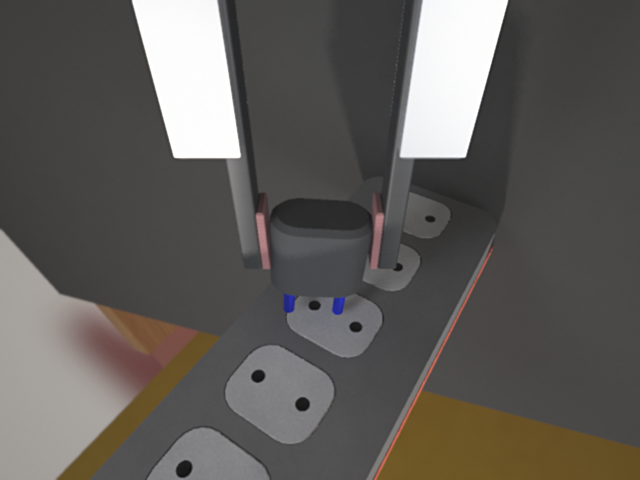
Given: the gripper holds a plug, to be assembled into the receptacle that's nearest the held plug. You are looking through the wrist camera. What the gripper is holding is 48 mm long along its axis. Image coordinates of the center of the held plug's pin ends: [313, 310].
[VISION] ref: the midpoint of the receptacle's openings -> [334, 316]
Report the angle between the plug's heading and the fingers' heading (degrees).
4.5 degrees
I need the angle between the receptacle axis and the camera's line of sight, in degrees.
34.8 degrees
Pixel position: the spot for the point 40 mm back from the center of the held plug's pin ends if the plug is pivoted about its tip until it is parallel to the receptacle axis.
[309, 238]
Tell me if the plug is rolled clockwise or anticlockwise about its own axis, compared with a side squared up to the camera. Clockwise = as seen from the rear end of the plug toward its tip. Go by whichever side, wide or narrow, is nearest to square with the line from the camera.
anticlockwise
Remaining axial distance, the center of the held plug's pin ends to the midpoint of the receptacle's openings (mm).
2.5 mm
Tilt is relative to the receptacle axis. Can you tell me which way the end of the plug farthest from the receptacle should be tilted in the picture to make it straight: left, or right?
Left
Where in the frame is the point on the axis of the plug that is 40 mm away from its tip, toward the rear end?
[320, 233]
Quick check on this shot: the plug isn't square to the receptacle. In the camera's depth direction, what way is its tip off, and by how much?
Toward the camera, 3.1°
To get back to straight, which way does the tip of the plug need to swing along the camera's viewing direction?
Away from the camera
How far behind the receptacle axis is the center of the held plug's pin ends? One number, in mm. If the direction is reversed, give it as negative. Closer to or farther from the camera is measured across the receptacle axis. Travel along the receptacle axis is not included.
1.1
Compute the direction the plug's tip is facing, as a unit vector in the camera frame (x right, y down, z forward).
[-0.07, 0.74, 0.67]
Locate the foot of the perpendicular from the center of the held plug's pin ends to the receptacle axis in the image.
[334, 312]
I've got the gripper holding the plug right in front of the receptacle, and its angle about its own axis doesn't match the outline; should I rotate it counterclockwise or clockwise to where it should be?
Rotate it 32.9° clockwise.
